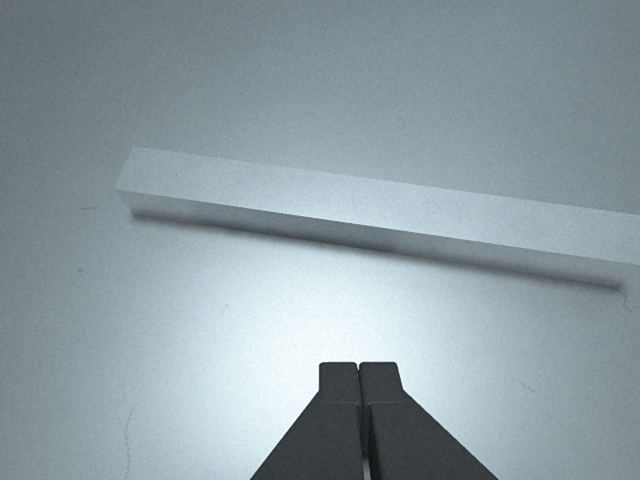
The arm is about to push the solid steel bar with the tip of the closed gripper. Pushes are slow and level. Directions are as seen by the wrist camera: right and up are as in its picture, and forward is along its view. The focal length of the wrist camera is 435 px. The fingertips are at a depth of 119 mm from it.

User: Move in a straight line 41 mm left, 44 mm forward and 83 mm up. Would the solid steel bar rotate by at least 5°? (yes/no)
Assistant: yes

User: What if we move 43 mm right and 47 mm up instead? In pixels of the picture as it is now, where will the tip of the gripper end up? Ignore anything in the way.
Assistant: (513, 212)

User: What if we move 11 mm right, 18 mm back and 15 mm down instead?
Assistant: (409, 476)

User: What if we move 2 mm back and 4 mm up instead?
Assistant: (357, 373)
